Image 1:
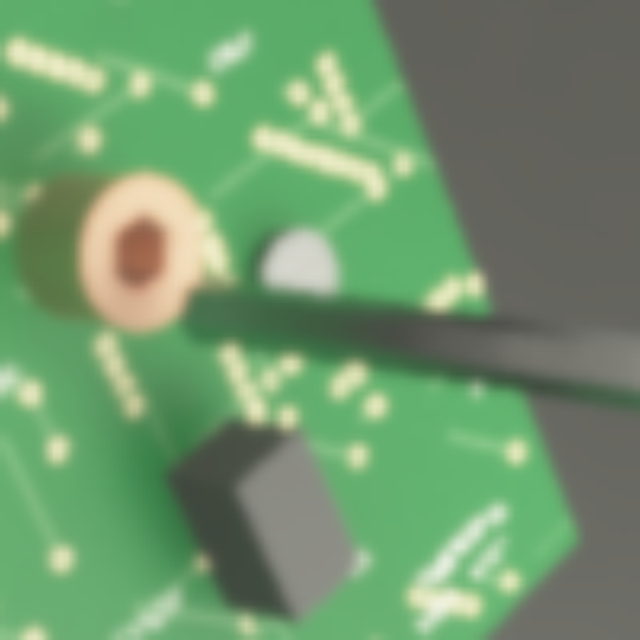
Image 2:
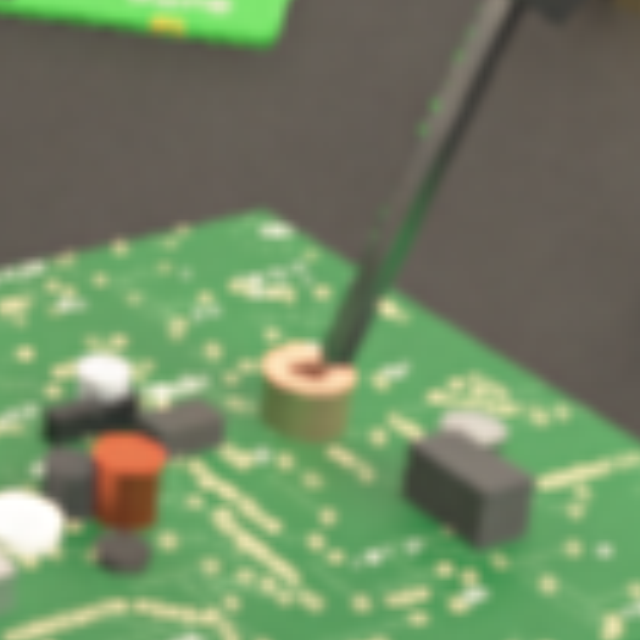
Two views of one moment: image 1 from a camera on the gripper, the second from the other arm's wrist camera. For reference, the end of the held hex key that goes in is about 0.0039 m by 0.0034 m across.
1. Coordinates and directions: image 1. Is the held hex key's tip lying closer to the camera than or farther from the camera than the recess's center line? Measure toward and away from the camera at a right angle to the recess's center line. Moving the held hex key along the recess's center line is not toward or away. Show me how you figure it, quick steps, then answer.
Image 1: tip at (194, 308), recess at (144, 253)
Image 2: tip at (332, 362), recess at (309, 369)
Let g be the gap along the axis, d the offset away from image 1's camera, and s the offset downward in image 1
s ≈ 2.7 mm
In image 1 it looks 3.0 mm out along the axis: 0.65 g + 0.76 d - 0.01 s = 3.0
In image 2 it looks 2.1 mm across the axis (right is positive): 1.0 d + 0.09 s = 2.1
Solving: g = 2.5 mm, d = 1.9 mm
=> Farther
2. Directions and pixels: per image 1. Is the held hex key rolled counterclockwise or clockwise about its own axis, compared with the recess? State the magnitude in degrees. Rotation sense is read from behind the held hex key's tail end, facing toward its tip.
15° clockwise
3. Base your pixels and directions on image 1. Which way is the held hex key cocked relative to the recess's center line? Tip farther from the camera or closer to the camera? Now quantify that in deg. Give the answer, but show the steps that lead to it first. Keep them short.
If it were straight, the held hex key would be seen about 42° from end-on
It's seen about 58° from end-on
Its tail end leans 58 - 42 = 16° farther from the camera, so its tip points closer to the camera
=> 16° closer
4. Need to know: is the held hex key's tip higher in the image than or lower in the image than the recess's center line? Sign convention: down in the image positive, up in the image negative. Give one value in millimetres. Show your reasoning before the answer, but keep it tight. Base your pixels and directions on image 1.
Tip at (194, 308), recess at (144, 253)
Gap along the axis ≈ 2.5 mm
Pushed straight in, it lands at (163, 304)
Its miss has a component of 48.5 px down in the image
Scale that way ≈ 18.16 px/mm
Offset = 48.5 / 18.16 = 2.7 mm
=> +2.7
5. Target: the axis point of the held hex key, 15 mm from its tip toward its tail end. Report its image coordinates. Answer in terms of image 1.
(436, 343)
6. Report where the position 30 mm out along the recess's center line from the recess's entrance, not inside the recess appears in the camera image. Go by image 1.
(557, 298)
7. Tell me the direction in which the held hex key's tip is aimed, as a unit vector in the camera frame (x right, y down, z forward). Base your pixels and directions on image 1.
[-0.94, -0.12, 0.32]
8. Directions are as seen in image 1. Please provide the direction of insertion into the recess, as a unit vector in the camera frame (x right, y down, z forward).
[-0.82, -0.07, 0.56]
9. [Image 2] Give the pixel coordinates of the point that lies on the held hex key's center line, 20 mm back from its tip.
(417, 186)
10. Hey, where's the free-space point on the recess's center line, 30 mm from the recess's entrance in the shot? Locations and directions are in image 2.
(345, 84)
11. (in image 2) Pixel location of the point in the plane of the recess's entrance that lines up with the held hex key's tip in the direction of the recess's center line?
(329, 384)
